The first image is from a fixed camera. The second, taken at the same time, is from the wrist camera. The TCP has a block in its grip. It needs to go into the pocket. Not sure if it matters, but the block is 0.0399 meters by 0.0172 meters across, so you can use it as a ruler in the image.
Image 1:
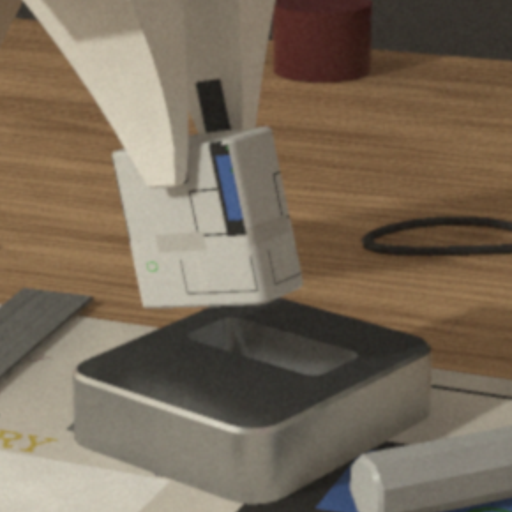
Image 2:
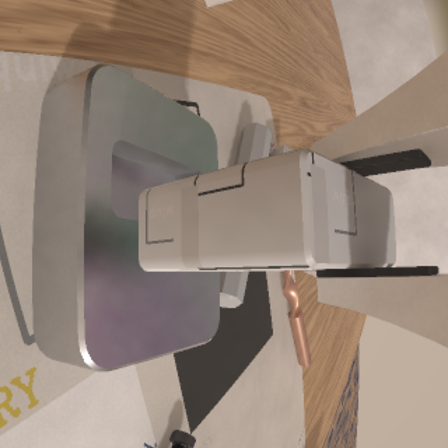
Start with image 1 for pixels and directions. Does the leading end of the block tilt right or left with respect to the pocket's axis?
right

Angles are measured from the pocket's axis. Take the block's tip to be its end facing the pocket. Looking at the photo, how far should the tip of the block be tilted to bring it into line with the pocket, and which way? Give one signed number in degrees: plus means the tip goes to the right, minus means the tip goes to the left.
-11.5°

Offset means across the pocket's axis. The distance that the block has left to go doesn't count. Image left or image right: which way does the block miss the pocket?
Image left

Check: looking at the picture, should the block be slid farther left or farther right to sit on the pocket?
Farther right

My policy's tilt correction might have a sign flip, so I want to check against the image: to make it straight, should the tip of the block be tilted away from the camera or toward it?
The tip should be tilted away from the camera.

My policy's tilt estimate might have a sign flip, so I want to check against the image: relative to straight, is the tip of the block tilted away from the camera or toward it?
The tip is tilted toward the camera.

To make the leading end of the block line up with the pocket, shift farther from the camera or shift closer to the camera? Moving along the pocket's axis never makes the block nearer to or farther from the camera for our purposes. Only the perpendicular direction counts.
farther
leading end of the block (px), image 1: (222, 297)
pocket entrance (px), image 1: (271, 345)
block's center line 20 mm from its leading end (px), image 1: (205, 217)
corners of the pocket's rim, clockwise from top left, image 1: (181, 336), (229, 315), (363, 354), (315, 377)
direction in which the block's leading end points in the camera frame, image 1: [0.21, 0.98, 0.06]
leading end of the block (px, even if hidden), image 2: (206, 235)
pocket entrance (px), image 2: (164, 190)
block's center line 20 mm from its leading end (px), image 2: (275, 227)
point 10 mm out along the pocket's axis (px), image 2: (196, 185)
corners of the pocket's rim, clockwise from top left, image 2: (112, 136), (203, 172), (204, 231), (110, 216)
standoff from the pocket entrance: 15.3 mm
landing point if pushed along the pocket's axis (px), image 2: (155, 238)
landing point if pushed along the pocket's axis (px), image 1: (223, 357)
